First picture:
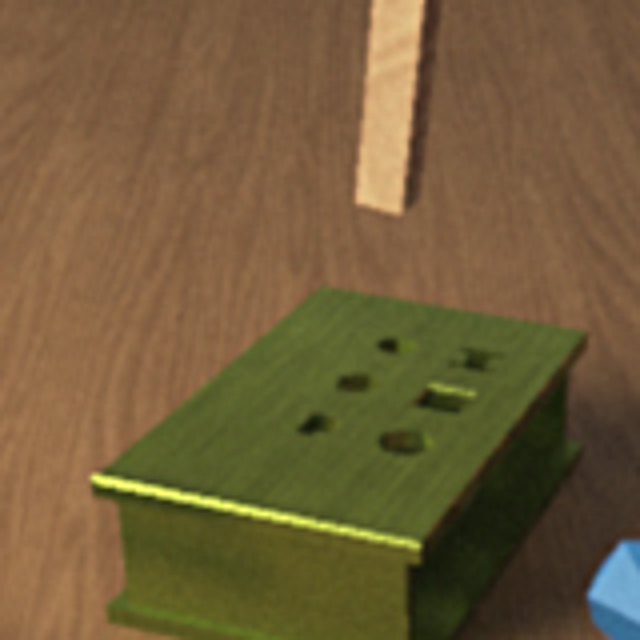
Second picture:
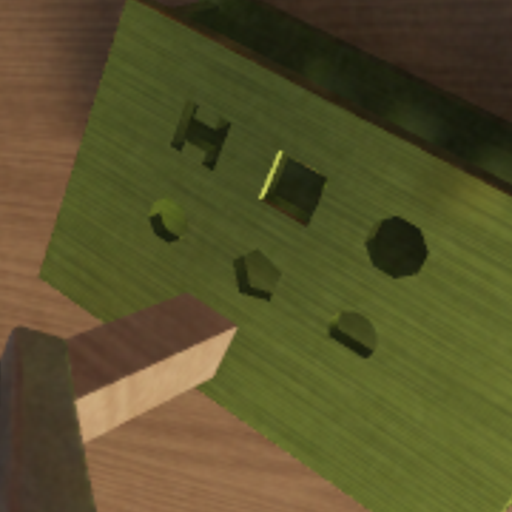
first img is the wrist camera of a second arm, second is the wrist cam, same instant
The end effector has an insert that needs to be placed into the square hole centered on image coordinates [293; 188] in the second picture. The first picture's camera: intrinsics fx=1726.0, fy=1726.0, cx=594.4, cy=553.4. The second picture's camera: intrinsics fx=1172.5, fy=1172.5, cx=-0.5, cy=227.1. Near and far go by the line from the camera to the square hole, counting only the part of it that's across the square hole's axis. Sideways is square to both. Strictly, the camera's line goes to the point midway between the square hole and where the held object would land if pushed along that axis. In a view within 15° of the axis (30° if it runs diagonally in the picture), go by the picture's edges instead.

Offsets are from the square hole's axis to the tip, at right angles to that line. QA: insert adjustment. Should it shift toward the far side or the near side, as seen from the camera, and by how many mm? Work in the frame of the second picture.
Far side, 1.2 mm

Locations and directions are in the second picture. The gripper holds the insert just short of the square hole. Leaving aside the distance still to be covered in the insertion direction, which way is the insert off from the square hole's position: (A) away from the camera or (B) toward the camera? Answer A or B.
B

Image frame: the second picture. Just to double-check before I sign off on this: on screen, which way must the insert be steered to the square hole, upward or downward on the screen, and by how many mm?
Upward, 13.2 mm

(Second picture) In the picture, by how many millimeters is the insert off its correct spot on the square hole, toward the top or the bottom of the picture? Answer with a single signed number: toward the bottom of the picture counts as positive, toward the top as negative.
+13.2 mm

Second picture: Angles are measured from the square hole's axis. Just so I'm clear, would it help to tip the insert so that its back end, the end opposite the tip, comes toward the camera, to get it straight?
No

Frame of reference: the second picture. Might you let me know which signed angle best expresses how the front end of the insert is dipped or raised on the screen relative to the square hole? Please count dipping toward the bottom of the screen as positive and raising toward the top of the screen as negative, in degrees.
+4°

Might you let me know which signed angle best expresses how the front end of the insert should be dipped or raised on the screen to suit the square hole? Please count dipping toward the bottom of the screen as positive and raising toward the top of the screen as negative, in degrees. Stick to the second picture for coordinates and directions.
-4°
